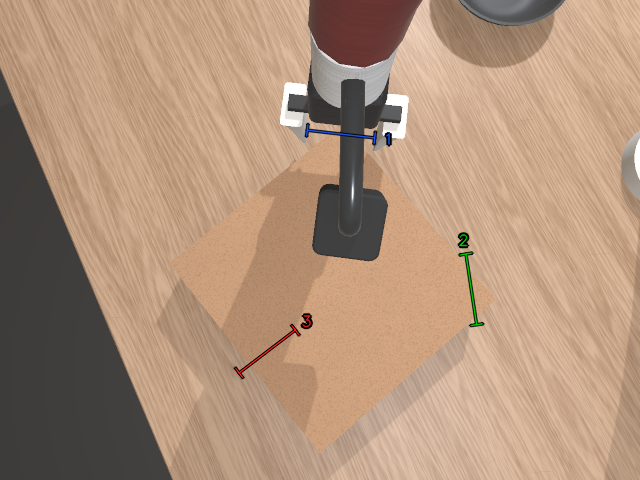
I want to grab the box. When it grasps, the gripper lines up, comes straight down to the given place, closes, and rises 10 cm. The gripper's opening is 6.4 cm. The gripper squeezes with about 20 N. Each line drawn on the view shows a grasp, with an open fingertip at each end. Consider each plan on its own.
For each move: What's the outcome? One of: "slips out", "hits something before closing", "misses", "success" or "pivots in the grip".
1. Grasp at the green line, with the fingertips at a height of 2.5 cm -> slips out
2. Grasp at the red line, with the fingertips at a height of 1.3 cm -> hits something before closing
